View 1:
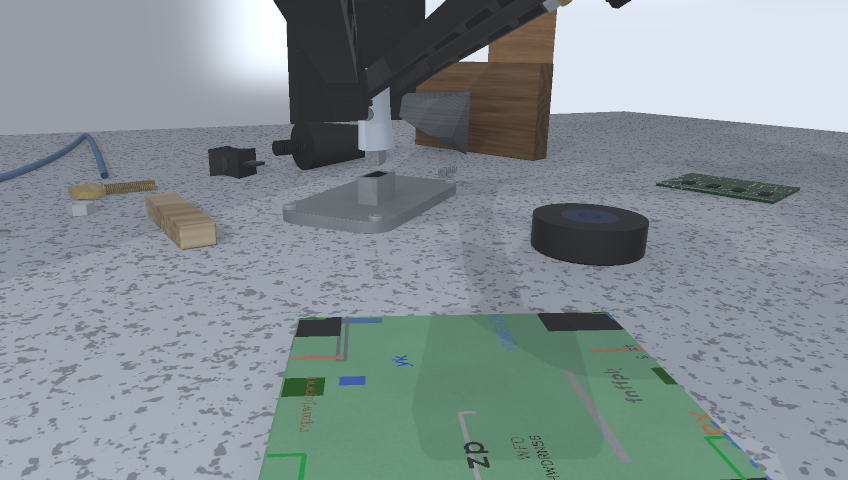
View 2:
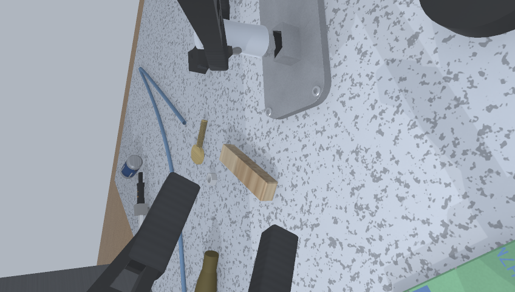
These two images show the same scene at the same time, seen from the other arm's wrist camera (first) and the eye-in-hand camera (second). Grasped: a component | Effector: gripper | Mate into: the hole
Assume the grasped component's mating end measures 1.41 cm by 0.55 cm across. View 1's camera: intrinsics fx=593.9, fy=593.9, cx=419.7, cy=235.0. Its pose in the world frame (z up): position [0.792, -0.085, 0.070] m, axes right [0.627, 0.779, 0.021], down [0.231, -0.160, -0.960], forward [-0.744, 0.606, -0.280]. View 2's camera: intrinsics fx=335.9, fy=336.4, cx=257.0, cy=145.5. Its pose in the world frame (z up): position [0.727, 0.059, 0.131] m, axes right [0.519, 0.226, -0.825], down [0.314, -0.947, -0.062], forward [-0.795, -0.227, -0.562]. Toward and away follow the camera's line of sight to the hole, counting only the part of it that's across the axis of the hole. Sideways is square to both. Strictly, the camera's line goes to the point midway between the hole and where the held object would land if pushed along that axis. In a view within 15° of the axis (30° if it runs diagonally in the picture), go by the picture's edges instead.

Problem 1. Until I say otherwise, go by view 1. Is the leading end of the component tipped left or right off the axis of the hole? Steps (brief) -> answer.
Leading end at (377, 164)
20 mm back along its center line: (374, 120)
If it were straight, that would be at (377, 120)
The difference has a component of 3.1 px left
At about 2.2 px/mm, that's 3.1 / 2.2 = 1.4 mm
Its rear end leans asin(1.4 / 20) = 4° that way, so its leading end points right
=> Right

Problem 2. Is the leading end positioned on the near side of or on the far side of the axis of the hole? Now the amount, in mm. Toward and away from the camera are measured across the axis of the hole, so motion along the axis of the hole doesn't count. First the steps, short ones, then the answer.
View 1: leading end at (377, 164), hole at (376, 174)
View 2: leading end at (272, 43), hole at (277, 41)
Let g be the gap along the axis, d the offset away from view 1's camera, and s the offset to the right in view 1
s ≈ 0.4 mm
In view 1 it looks 4.8 mm out along the axis: 0.98 g + 0.18 d = 4.8
In view 2 it looks 1.8 mm across the axis (down is positive): -0.49 d - 0.87 s = 1.8
Solving: g = 5.7 mm, d = -4.4 mm
=> Near side, 4.4 mm

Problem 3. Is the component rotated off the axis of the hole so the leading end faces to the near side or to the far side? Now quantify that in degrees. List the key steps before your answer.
If it were straight, the component would be seen about 81° from end-on
It's seen about 78° from end-on
Its rear end leans 81 - 78 = 3° to the near side, so its leading end points to the far side
=> Far side, 3 deg
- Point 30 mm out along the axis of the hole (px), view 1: (376, 110)
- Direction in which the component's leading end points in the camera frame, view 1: [0.05, 0.94, 0.33]
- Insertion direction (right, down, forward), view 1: [-0.02, 0.96, 0.28]
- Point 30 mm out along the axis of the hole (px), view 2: (231, 28)
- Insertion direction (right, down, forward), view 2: [0.82, 0.06, 0.56]
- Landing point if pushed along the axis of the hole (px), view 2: (280, 46)
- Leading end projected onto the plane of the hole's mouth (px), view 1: (377, 176)

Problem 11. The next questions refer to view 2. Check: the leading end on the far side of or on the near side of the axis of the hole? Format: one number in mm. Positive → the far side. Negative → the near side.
-4.0

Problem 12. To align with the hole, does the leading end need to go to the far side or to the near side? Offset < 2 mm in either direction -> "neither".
Far side
